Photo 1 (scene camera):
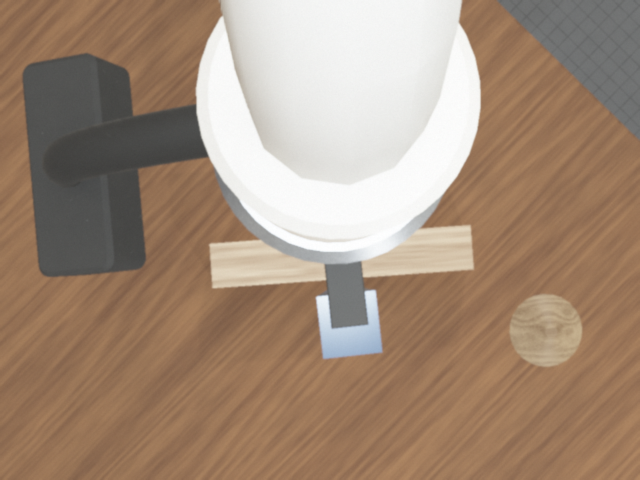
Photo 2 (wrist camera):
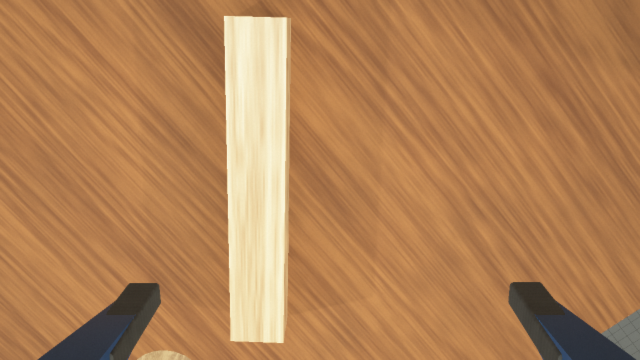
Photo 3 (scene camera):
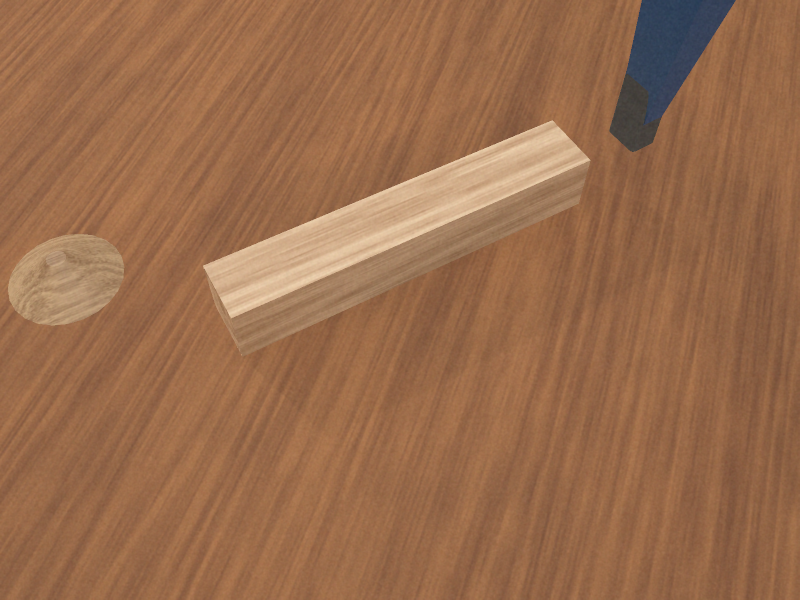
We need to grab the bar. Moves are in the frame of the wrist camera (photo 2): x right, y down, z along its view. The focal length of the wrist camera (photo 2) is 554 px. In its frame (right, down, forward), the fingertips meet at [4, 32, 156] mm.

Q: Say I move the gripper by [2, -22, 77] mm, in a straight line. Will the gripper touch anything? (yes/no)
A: no
